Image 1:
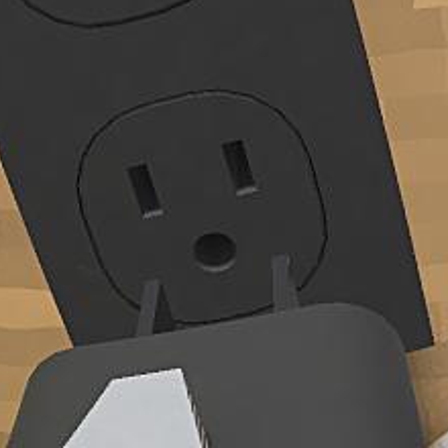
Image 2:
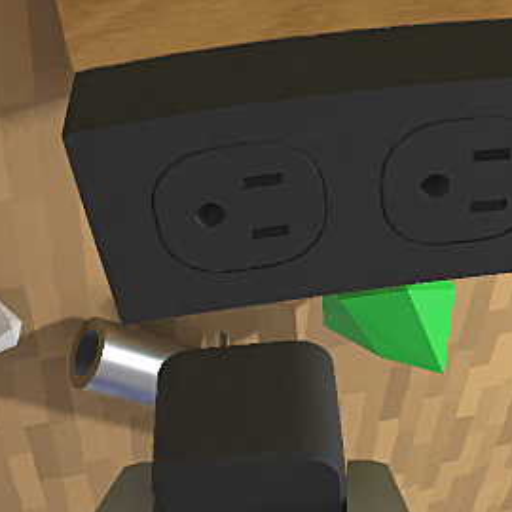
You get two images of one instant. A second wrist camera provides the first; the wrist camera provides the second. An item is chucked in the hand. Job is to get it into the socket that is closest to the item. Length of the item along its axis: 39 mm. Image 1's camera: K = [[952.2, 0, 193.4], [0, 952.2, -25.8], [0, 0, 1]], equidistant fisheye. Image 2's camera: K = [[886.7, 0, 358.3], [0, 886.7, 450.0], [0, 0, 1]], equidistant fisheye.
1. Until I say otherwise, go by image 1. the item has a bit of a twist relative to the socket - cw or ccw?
cw
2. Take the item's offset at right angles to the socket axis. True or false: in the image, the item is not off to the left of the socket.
True
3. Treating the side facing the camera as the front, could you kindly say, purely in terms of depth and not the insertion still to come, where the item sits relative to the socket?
In front of it
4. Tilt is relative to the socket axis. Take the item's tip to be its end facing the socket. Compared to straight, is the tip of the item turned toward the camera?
Yes
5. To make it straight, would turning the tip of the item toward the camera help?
No
